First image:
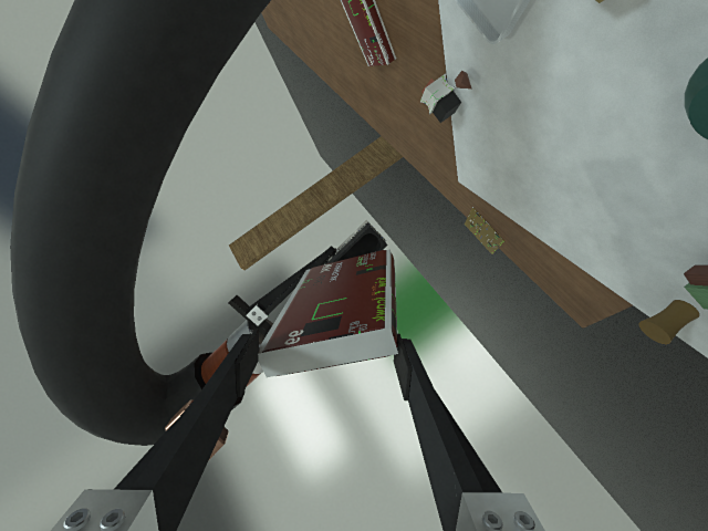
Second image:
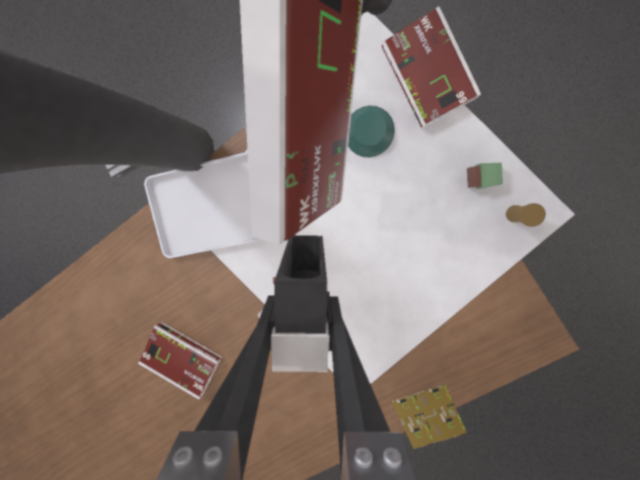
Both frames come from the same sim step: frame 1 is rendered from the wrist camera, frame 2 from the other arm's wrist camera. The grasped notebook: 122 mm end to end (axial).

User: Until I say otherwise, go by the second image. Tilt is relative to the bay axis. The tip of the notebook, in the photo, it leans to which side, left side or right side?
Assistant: left
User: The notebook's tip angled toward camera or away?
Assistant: away
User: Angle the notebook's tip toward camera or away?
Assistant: toward
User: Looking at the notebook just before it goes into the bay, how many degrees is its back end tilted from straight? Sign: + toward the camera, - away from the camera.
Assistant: +12.0°
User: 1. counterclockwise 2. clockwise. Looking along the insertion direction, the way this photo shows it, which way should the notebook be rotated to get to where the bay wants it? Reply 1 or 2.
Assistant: 1
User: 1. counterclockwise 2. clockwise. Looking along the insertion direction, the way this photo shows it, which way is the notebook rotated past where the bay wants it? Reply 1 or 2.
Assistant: 2
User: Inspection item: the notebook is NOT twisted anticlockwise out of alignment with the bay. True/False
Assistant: True
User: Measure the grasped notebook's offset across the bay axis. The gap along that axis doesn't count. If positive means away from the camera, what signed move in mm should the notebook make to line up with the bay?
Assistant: -4.9 mm
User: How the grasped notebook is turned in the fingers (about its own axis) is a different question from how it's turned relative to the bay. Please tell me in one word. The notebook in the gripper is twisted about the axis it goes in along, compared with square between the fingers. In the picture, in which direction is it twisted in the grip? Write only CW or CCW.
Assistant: CCW
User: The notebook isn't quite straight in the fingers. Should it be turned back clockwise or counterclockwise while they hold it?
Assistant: It should be turned back clockwise, 20.0 degrees.
